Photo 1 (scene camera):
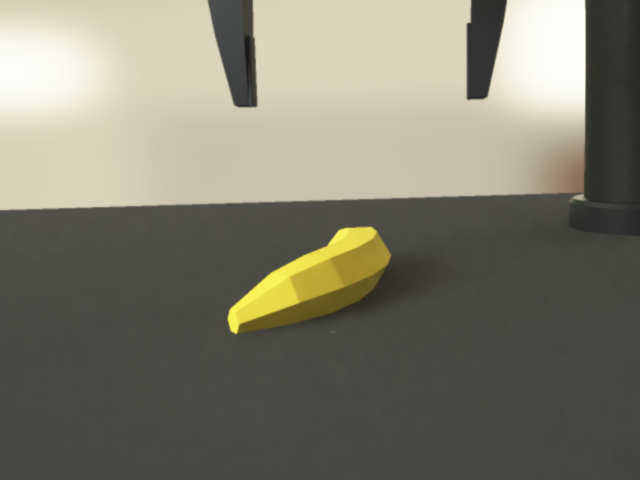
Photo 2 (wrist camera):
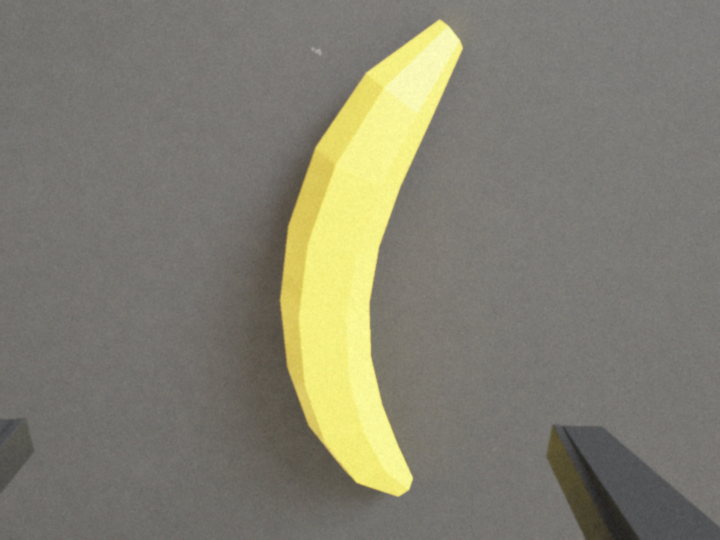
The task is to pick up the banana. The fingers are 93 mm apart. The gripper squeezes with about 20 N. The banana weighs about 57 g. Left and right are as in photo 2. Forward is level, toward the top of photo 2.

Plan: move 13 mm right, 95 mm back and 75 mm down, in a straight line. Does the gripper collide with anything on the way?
No

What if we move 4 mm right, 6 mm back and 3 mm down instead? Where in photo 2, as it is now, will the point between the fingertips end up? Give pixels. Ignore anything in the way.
(316, 451)

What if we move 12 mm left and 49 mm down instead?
(266, 314)

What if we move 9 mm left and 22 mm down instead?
(260, 371)

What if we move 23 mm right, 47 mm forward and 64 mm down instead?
(398, 126)

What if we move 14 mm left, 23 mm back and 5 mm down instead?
(234, 512)

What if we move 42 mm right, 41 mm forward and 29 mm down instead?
(504, 175)
